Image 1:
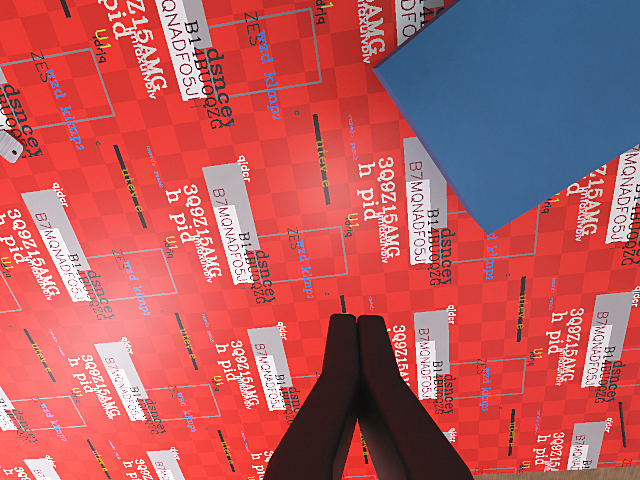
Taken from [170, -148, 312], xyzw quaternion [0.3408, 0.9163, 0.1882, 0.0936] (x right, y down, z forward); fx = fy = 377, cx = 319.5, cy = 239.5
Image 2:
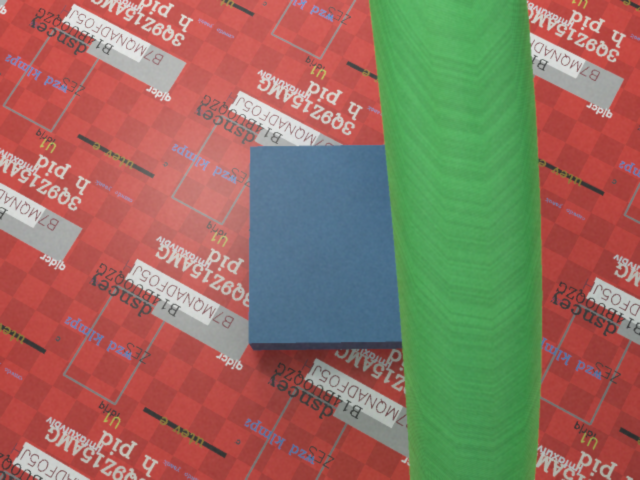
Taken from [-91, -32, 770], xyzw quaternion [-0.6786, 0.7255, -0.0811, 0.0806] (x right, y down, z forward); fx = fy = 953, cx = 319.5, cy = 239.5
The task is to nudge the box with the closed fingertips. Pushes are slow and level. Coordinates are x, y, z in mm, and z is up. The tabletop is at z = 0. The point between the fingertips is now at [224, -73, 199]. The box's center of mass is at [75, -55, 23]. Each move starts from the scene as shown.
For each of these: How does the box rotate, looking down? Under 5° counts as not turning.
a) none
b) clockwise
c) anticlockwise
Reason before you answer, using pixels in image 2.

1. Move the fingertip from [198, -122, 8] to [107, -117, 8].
Center of mass: [342, 247]
Path: [409, 105] to [413, 209]
Looking along the push, its line passes 60 mm left of the center of mass.
Pushing on the left turns it clockwise.
Answer: b

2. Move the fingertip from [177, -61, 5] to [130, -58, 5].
Center of mass: [342, 247]
Path: [339, 135] to [340, 189]
The line of the push goes through the center of mass.
That leaves almost no lever to turn it.
Answer: a

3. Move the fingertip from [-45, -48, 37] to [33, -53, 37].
Center of mass: [342, 247]
Path: [344, 399] to [342, 296]
The line of the push goes through the center of mass.
That leaves almost no lever to turn it.
Answer: a

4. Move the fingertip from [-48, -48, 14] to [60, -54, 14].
Center of mass: [342, 247]
Path: [343, 405] to [341, 269]
Looking along the push, its line passes 1 mm left of the center of mass.
That leaves almost no lever to turn it.
Answer: a

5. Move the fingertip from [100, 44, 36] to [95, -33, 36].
Center of mass: [342, 247]
Path: [215, 223] to [312, 222]
Looking along the push, its line passes 19 mm left of the center of mass.
Pushing on the left turns it clockwise.
Answer: b

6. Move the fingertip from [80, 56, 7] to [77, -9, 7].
Center of mass: [342, 247]
Path: [205, 255] to [285, 254]
Looking along the push, its line passes 1 mm right of the center of mass.
That leaves almost no lever to turn it.
Answer: a

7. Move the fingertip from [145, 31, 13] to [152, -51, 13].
Center of mass: [342, 247]
Path: [232, 176] to [330, 161]
Looking along the push, its line passes 77 mm left of the center of mass.
Pushing on the left turns it clockwise.
Answer: b

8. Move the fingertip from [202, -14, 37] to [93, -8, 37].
Center of mass: [342, 247]
Path: [281, 96] to [281, 226]
Looking along the push, its line passes 48 mm right of the center of mass.
Pushing on the right turns it counterclockwise.
Answer: c
